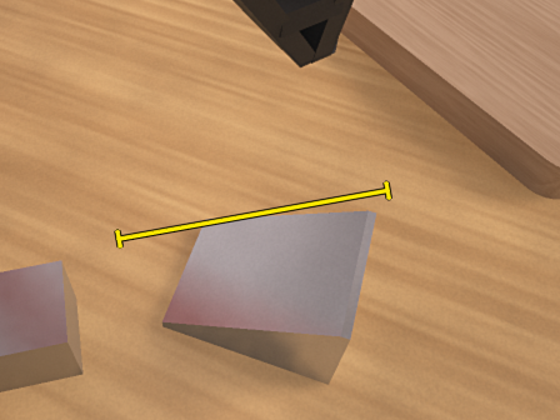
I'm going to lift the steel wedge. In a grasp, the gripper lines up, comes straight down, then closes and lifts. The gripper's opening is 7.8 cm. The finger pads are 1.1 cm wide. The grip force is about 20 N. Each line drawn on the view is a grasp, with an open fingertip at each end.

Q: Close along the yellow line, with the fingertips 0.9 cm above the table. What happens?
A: It slips out of the fingers as they lift.
